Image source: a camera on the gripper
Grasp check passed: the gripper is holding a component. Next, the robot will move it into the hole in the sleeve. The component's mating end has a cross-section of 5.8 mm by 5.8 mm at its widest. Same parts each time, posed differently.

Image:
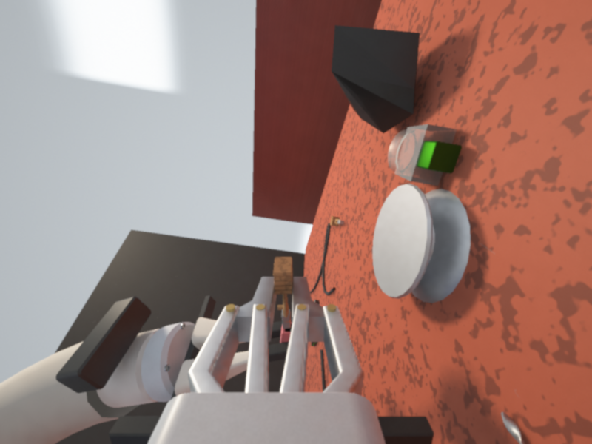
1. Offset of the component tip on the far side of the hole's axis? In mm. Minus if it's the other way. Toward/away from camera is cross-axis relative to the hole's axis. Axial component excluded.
-3
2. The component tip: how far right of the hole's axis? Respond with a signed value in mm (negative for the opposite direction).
-2
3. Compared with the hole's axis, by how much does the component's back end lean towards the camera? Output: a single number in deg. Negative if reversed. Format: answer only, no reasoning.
-4
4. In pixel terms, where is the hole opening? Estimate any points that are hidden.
[288, 327]
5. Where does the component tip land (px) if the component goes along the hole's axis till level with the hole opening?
[285, 331]

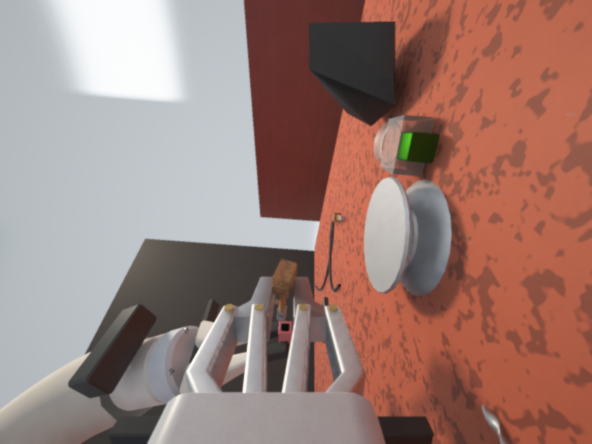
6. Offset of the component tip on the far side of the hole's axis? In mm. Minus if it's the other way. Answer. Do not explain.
+2
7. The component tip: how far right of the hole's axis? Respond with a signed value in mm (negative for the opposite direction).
-3
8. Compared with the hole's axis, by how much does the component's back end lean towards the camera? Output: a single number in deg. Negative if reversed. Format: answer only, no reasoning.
+5
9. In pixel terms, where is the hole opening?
[285, 327]
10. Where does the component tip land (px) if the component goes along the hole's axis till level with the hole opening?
[281, 325]

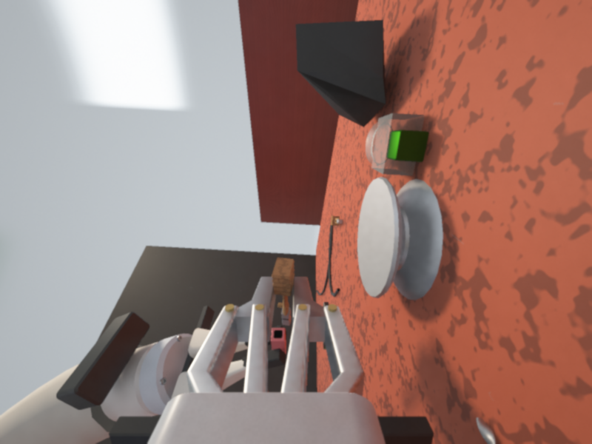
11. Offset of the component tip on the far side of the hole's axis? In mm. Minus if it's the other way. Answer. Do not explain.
+4
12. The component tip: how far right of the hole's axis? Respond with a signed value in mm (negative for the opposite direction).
+7
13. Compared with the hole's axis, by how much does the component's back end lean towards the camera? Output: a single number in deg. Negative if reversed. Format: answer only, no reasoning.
0
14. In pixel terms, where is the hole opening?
[278, 334]
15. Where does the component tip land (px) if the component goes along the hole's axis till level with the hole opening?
[287, 328]

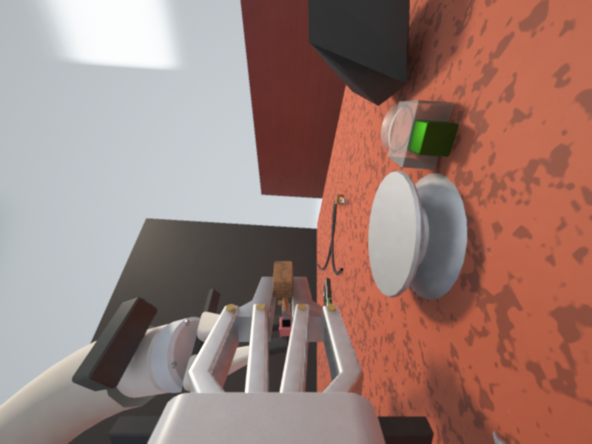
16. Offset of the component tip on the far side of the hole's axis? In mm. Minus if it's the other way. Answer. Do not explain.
+4
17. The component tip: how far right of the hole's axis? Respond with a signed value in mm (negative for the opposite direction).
+1
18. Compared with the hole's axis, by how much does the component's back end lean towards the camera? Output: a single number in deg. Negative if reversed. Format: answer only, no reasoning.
+1
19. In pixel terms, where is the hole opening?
[286, 323]
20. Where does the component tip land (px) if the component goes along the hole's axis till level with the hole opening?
[286, 318]

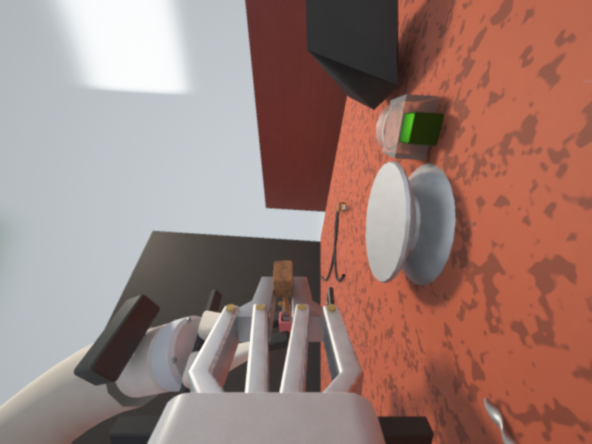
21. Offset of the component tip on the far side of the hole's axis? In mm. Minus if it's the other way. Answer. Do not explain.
-1
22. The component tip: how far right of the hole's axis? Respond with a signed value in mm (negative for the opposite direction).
+1
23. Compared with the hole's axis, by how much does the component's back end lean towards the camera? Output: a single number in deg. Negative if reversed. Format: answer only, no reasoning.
+3
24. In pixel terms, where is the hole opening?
[285, 317]
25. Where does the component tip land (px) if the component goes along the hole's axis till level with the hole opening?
[287, 318]
